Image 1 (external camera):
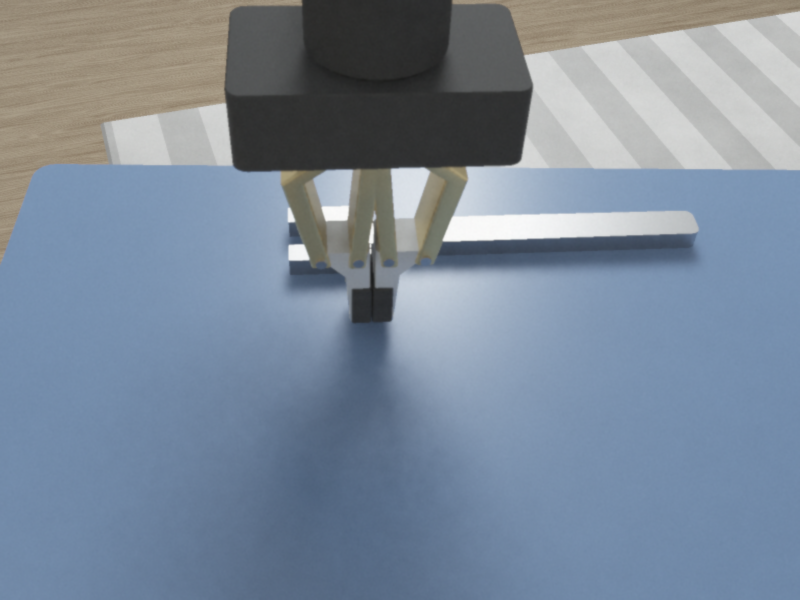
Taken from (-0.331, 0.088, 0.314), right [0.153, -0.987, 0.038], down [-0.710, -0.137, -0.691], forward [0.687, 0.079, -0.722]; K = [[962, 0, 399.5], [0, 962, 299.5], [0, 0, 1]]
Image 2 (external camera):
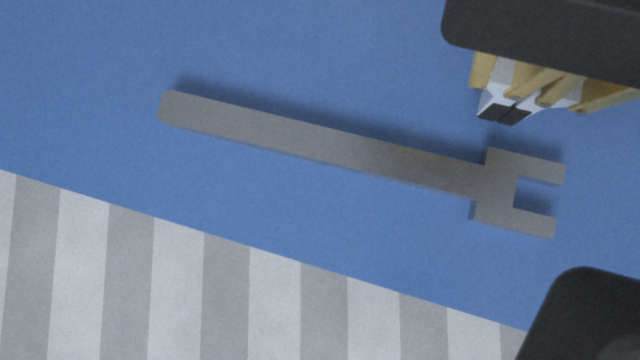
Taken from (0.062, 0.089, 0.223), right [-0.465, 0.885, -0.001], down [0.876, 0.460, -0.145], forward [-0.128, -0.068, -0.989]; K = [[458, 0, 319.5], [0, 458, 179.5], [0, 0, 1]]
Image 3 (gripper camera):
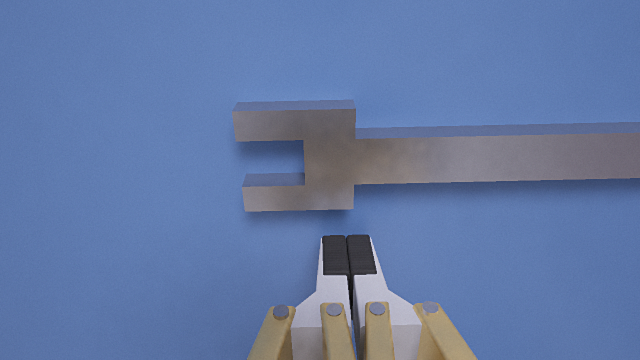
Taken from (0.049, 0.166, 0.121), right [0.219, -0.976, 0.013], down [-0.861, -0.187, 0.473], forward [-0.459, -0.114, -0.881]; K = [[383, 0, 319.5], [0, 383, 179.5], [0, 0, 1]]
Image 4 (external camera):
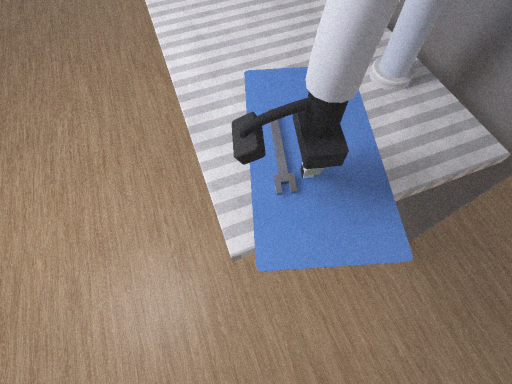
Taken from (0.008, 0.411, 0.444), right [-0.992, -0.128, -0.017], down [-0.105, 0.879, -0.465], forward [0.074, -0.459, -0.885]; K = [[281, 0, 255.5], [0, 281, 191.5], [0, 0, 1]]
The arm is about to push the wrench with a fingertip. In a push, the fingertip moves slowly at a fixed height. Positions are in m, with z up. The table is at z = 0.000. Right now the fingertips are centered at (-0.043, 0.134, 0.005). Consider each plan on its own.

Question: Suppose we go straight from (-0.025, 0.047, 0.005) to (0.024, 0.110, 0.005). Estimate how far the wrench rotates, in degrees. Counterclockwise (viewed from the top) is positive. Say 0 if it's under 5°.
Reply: 0

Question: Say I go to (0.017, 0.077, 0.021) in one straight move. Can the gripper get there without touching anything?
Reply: Yes

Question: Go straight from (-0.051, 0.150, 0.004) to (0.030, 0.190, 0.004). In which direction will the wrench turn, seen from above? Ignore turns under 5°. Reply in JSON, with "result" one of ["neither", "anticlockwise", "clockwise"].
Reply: {"result": "clockwise"}

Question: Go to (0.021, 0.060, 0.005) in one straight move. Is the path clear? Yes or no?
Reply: No

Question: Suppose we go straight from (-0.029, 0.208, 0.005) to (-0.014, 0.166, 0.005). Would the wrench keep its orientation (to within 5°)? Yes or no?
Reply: Yes

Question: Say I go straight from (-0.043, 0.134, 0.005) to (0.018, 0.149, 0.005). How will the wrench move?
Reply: It slides, and turns clockwise by about 25° (seen from above).

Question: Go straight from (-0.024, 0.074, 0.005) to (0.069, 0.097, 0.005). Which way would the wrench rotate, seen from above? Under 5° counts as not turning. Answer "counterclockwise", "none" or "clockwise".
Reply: counterclockwise

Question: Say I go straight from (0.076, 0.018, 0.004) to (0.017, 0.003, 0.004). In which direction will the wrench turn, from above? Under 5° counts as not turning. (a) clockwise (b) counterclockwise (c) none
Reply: a

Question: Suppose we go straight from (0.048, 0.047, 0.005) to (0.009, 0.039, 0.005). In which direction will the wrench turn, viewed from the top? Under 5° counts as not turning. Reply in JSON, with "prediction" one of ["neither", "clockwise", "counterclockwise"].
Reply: {"prediction": "clockwise"}
